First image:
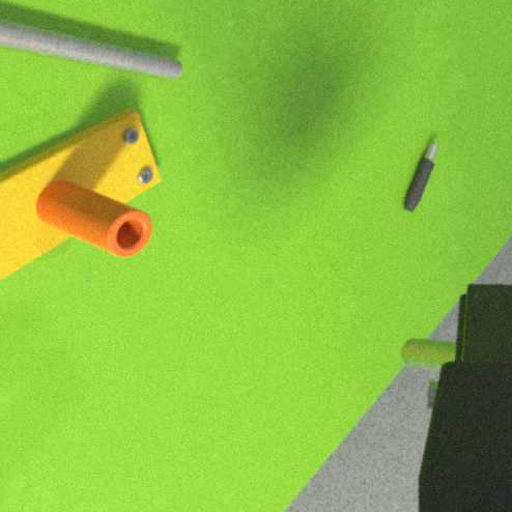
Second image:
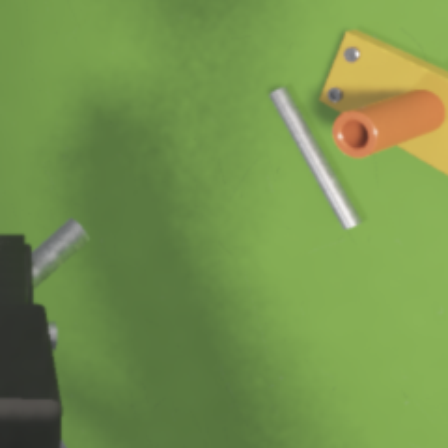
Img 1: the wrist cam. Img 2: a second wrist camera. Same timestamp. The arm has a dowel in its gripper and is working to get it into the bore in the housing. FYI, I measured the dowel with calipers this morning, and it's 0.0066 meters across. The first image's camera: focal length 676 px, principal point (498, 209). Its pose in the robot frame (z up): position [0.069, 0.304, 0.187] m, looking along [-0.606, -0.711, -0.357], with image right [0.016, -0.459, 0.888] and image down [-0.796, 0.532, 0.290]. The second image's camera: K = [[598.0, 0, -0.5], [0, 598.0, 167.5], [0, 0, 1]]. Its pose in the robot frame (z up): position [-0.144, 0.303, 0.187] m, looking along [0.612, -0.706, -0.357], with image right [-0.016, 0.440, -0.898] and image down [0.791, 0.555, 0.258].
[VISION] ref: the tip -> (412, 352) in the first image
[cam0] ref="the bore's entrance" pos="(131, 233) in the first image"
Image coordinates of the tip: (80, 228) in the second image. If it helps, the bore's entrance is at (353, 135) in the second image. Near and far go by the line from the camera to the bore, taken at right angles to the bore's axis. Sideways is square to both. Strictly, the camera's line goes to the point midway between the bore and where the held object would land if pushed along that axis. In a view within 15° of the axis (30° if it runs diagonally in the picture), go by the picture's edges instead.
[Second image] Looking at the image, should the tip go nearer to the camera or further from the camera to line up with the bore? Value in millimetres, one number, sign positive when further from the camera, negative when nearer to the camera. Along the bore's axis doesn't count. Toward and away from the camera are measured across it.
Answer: -0.6
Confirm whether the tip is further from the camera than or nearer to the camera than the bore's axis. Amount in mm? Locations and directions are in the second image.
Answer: Further, 0.6 mm
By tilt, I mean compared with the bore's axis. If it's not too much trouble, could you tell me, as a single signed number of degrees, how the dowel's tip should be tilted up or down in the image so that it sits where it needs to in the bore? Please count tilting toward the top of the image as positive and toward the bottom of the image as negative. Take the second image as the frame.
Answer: -22°
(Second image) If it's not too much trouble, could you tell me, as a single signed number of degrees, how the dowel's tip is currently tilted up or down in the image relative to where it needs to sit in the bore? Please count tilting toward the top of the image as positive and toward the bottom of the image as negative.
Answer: +22°
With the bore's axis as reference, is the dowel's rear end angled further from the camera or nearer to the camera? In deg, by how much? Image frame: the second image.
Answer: Further, 18°
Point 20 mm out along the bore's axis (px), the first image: (184, 257)
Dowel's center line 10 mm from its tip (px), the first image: (443, 356)
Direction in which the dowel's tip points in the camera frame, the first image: [-0.74, 0.07, 0.67]
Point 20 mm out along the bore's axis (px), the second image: (302, 152)
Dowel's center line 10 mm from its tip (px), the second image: (47, 257)
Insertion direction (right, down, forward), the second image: [0.90, -0.26, 0.36]
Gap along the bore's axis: 90.4 mm
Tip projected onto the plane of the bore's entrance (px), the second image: (351, 135)
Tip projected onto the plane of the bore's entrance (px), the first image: (133, 231)
